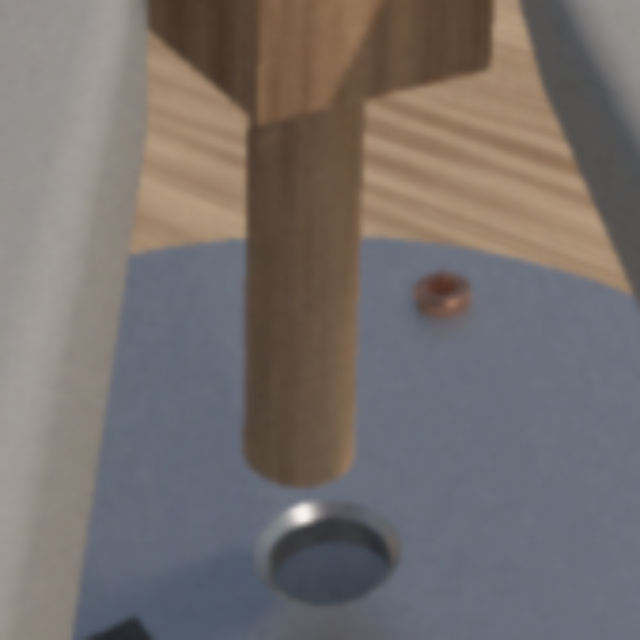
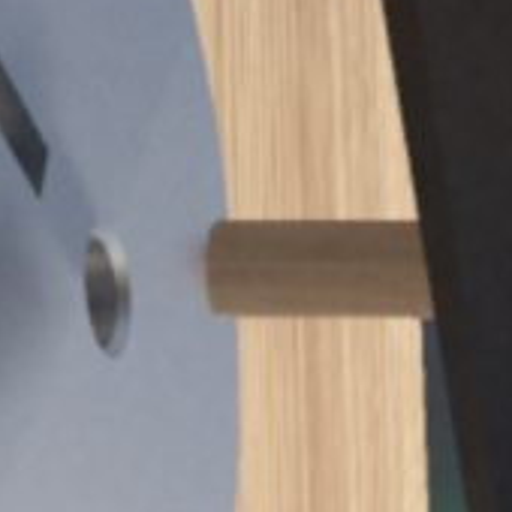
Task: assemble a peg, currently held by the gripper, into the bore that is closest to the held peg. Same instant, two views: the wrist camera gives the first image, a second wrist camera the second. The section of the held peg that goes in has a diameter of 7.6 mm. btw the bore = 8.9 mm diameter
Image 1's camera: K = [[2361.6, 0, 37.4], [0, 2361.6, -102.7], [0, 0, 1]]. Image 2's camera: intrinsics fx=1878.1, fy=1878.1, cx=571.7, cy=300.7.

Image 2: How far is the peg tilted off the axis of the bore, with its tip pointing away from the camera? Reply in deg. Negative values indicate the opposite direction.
-8
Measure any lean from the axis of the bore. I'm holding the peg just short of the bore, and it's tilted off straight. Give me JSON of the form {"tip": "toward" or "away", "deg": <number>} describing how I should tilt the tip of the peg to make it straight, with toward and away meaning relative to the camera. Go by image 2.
{"tip": "away", "deg": 8}
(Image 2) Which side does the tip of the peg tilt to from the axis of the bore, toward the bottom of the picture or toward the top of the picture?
Up
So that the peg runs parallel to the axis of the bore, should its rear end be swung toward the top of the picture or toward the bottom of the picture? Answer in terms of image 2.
Up
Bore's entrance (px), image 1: (326, 551)
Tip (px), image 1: (298, 458)
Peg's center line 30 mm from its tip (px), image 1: (307, 72)
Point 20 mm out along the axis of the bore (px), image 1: (293, 326)
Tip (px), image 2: (212, 268)
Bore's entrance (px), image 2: (108, 291)
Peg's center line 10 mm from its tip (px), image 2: (342, 269)
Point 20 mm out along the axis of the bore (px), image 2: (360, 269)
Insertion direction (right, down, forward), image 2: [-0.99, 0.08, 0.09]
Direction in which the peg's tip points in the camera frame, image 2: [-1.00, 0.00, -0.05]
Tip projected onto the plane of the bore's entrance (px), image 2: (106, 277)
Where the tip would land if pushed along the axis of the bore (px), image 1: (312, 550)
